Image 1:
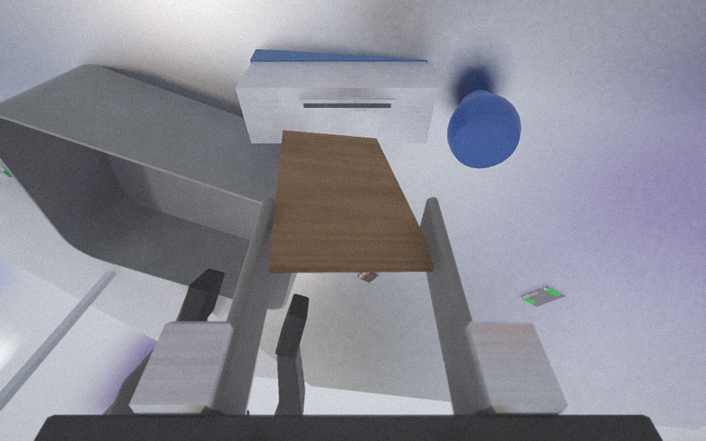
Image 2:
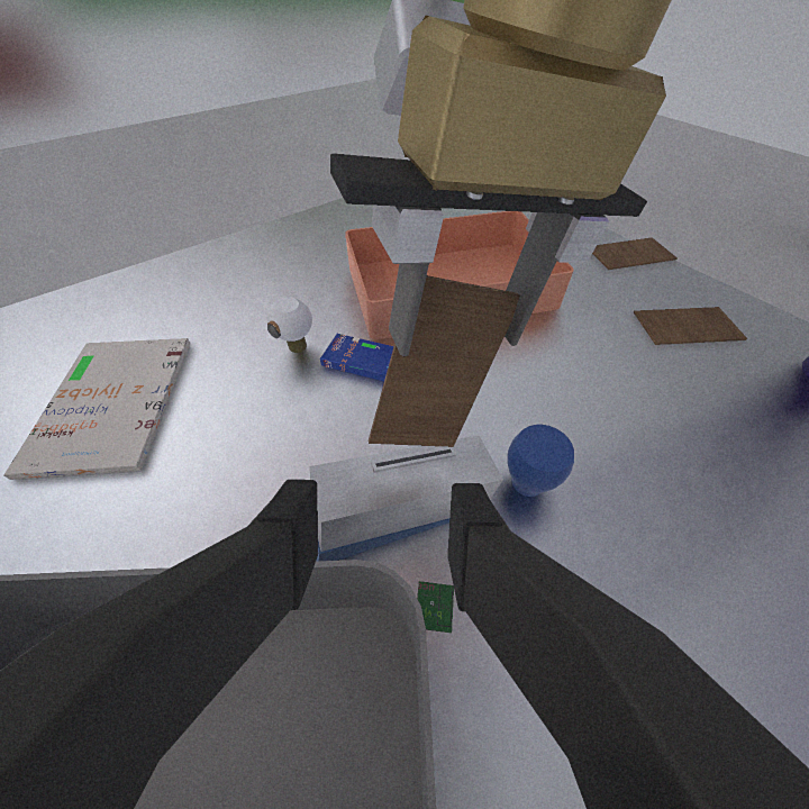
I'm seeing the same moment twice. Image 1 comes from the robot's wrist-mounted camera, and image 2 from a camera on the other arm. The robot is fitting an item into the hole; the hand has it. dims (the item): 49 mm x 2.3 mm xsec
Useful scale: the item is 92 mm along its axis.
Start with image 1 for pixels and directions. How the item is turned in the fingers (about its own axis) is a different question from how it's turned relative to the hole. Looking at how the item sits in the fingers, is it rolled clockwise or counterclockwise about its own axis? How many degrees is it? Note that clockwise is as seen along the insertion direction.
clockwise, 9 degrees
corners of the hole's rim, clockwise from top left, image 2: [375, 463], [450, 448], [452, 452], [376, 467]
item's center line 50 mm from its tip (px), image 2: [439, 369]
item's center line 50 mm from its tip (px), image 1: [341, 188]
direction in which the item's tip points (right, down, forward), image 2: [-0.26, 0.76, 0.59]
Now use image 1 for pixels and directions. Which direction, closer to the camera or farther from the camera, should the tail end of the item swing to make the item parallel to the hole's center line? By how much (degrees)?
farther, 8 degrees
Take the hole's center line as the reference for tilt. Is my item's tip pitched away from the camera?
Yes.
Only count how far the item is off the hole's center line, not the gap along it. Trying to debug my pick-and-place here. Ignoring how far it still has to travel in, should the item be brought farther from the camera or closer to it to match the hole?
Closer
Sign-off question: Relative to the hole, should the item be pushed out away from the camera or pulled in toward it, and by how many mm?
In toward the camera, 6.0 mm
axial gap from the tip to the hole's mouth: 23.2 mm
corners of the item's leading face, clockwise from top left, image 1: [282, 129], [376, 138], [375, 142], [282, 134]
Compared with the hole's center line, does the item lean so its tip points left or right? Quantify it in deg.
left, 7 degrees
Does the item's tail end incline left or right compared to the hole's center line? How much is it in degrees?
right, 7 degrees
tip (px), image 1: [330, 136]
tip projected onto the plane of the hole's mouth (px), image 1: [333, 114]
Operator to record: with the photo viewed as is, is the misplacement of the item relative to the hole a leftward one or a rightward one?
Leftward
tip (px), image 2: [412, 444]
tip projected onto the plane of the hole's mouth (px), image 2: [405, 467]
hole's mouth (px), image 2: [415, 457]
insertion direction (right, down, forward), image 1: [0.00, -0.73, 0.68]
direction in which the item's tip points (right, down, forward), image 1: [-0.14, -0.63, 0.76]
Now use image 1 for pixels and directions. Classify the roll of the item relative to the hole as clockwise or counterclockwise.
clockwise
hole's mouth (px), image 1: [347, 105]
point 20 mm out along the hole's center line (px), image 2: [421, 437]
